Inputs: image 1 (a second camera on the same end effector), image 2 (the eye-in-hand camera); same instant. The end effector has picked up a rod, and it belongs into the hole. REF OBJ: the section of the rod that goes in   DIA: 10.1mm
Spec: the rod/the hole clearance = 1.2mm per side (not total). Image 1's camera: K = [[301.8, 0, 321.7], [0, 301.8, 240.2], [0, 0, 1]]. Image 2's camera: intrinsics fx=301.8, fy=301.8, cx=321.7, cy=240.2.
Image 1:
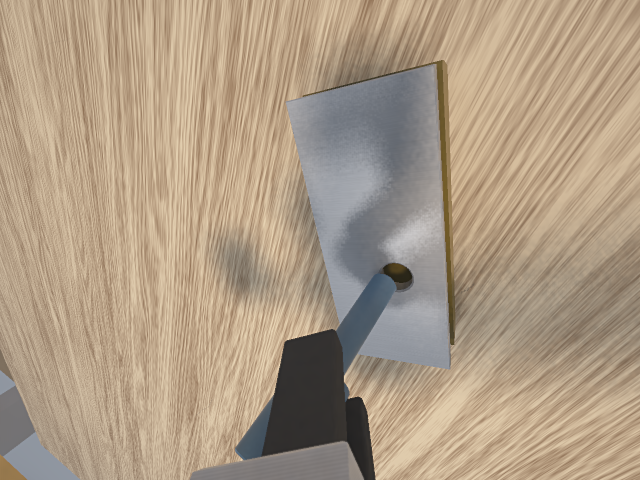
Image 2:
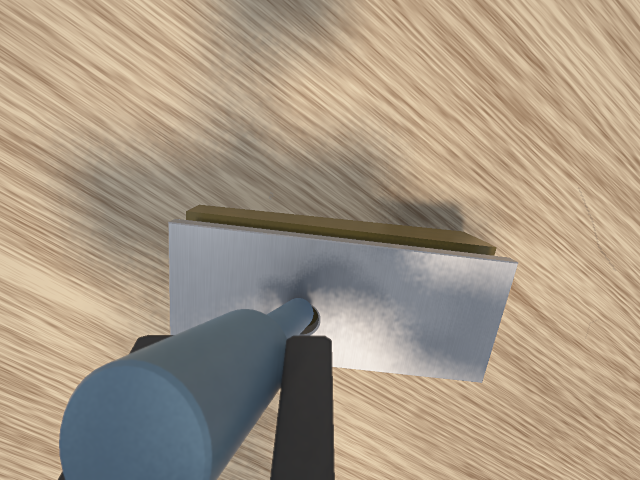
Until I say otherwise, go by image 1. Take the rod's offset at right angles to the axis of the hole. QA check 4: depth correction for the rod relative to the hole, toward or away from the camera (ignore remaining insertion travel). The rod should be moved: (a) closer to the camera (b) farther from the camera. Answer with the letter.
a
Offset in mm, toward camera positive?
-2.0 mm
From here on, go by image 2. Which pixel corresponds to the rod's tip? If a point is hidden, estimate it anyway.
(299, 312)
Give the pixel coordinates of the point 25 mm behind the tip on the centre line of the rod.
(276, 331)
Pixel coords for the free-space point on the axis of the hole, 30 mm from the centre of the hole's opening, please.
(292, 379)
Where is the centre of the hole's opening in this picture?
(301, 319)
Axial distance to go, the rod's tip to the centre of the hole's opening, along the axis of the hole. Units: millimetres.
1.3 mm
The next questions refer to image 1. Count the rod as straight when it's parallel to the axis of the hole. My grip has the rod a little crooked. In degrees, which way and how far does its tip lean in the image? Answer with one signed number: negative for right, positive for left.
-10°
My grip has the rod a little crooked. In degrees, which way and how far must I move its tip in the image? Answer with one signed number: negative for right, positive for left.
10°
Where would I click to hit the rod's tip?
(385, 280)
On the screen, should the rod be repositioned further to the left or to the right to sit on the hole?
It should be repositioned further to the right.
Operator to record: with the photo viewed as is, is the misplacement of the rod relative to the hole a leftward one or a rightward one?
Leftward
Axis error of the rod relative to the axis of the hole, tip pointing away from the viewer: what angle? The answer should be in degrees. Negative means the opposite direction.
-17
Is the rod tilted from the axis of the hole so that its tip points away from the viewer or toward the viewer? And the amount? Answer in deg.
17 deg toward
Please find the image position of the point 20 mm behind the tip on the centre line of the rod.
(361, 319)
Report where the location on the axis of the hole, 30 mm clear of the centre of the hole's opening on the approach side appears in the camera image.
(377, 331)
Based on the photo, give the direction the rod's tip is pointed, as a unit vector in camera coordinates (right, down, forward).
[0.56, -0.62, 0.55]
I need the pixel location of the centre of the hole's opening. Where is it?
(395, 277)
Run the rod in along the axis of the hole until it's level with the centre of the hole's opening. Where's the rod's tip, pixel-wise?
(386, 278)
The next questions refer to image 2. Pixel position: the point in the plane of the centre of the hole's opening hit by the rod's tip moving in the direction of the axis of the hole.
(300, 310)
